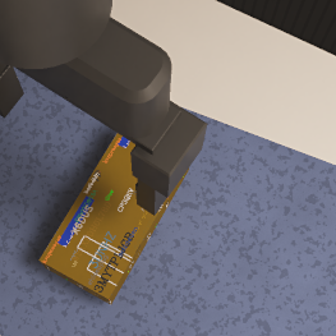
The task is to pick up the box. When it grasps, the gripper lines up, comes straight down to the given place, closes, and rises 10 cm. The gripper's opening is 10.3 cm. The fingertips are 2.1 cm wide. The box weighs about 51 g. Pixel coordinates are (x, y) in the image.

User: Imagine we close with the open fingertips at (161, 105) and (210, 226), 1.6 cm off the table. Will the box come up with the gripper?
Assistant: No
